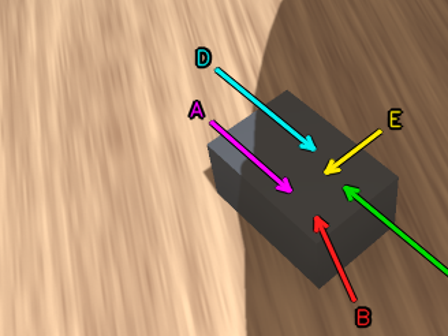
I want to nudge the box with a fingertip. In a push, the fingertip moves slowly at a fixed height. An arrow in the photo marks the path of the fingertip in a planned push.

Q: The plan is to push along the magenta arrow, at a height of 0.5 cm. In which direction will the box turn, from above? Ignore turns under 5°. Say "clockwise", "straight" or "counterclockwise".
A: straight
